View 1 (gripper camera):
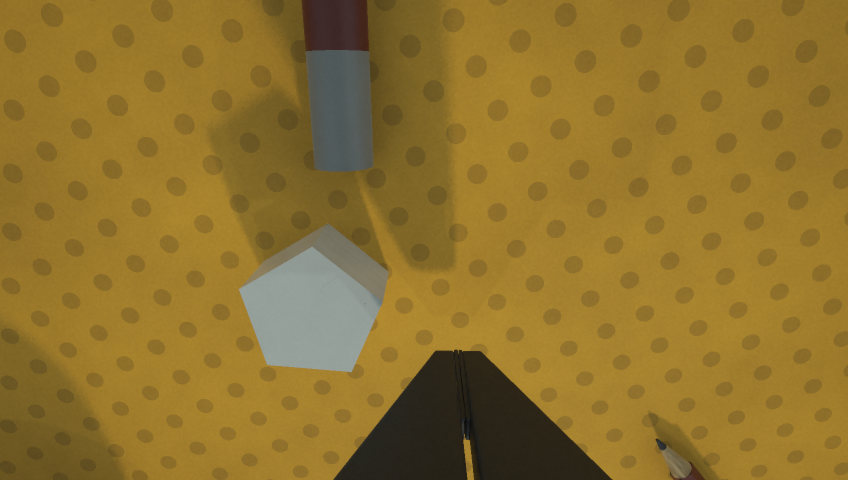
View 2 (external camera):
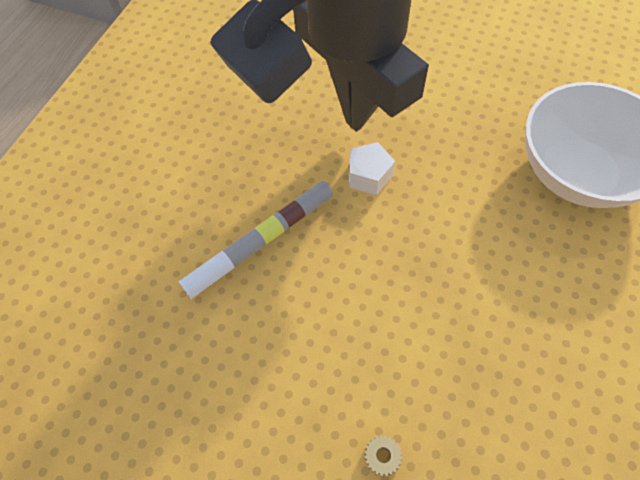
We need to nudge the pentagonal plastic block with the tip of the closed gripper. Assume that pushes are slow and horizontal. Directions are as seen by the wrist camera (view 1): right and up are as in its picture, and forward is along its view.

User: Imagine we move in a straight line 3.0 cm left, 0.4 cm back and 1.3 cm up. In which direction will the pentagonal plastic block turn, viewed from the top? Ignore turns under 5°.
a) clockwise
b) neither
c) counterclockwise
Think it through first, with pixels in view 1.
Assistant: The push goes from (457, 358) to (354, 317).
In view 1, it goes mostly left.
The center of mass is at (318, 299). Projected to the push's height, it's at (316, 304).
The push's line passes through the center of mass.
Pushing left, through the center of mass, slides it with almost no turn.
Answer: b

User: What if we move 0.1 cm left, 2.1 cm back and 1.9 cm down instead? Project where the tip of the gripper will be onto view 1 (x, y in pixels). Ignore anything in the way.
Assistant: (457, 452)
